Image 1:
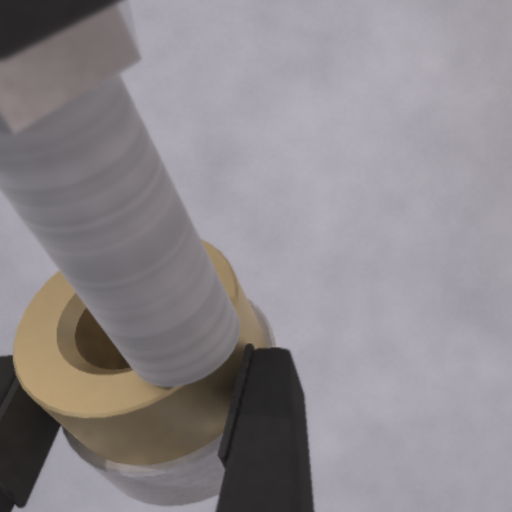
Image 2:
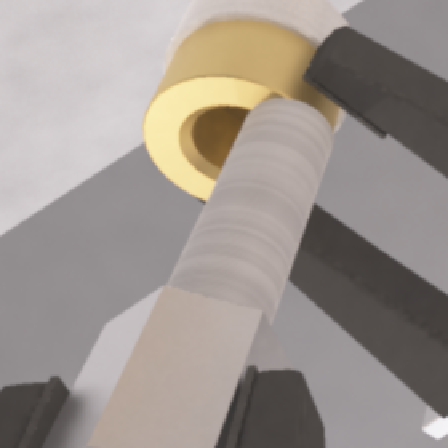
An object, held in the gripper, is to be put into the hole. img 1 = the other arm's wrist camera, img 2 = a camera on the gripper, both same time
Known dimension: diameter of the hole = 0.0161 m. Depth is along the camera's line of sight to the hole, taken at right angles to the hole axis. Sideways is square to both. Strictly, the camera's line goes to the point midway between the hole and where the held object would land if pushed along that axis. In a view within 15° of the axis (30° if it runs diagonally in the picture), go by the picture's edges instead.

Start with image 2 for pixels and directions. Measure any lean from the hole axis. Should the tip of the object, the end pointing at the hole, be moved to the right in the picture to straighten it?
No
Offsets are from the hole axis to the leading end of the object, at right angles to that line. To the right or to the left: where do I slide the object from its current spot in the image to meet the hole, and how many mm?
To the left, 7.8 mm
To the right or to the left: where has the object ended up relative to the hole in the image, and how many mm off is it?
To the right, 7.8 mm
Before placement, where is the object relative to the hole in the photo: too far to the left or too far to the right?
It's too far to the right.
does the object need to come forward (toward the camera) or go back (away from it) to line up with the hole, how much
back, 7.6 mm
